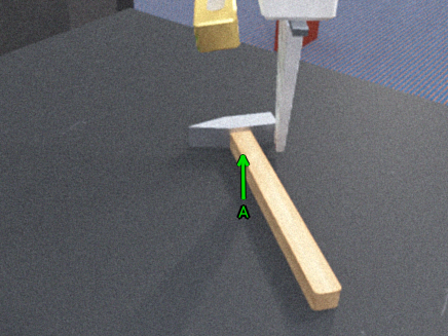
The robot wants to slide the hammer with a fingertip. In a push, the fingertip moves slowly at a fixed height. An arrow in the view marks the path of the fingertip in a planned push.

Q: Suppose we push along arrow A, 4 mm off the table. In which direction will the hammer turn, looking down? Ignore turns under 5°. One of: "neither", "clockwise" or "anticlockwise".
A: anticlockwise
